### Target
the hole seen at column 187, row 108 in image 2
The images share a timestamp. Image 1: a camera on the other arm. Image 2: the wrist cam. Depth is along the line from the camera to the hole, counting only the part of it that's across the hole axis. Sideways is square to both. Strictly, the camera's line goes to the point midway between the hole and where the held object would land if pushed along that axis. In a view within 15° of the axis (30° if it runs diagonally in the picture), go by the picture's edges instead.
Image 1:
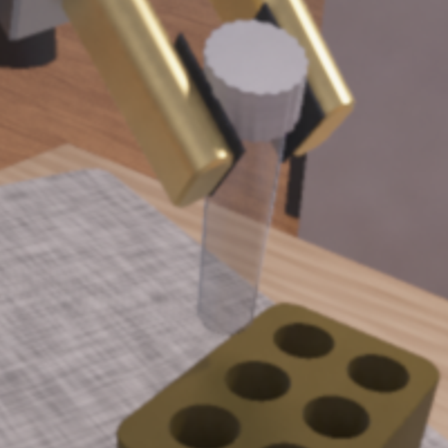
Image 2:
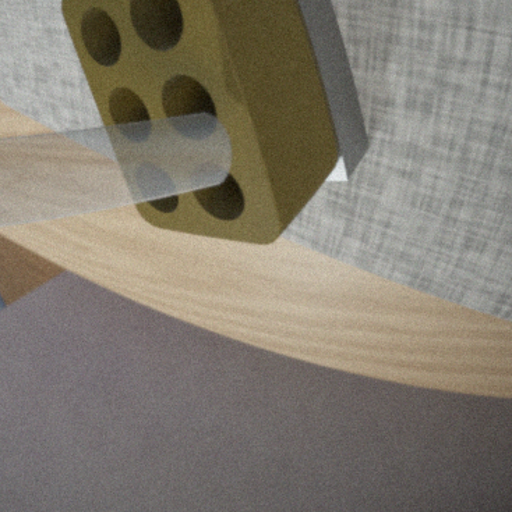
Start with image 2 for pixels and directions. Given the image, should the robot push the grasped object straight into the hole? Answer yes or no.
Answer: No. Tilt the grasped object's back end 20° down in the image and 7° towards the camera, pivoting on its tip. Move the grasped object 1.19 cm up in the image and 1.35 cm away from the camera. Then slide it straight in.
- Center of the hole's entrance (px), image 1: (257, 380)
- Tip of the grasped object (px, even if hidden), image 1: (225, 312)
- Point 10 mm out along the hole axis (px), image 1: (260, 353)
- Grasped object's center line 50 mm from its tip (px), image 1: (240, 191)
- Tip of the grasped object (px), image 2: (211, 148)
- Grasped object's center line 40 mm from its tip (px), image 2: (42, 176)
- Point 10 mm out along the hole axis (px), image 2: (164, 122)
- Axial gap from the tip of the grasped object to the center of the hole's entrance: 1.32 cm
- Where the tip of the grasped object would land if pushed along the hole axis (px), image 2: (242, 125)
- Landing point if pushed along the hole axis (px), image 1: (223, 349)

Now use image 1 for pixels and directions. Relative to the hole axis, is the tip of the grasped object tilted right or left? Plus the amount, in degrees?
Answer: Left, 3°

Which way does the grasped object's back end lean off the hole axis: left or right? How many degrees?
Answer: Right, 3°

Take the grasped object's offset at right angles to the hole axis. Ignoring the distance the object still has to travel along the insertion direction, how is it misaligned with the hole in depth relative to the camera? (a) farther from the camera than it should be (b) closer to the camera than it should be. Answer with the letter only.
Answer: a

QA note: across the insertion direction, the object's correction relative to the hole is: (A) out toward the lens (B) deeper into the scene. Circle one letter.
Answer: A
